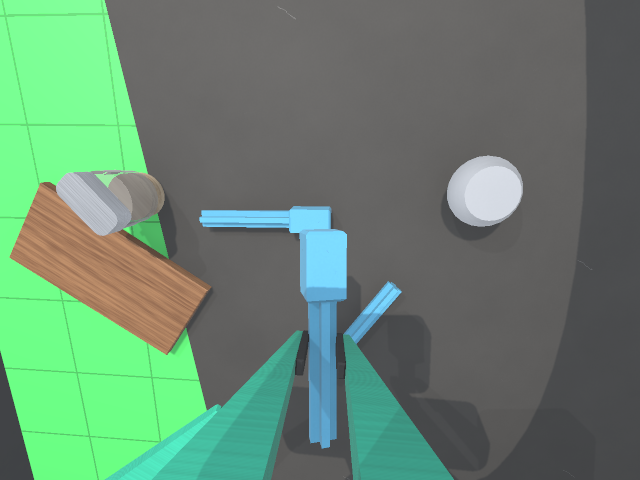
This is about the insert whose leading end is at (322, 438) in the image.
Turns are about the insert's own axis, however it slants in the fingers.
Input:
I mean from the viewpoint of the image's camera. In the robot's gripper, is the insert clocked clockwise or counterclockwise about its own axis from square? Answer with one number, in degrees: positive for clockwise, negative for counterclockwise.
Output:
-15
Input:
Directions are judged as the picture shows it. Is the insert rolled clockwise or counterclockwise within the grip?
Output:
counterclockwise
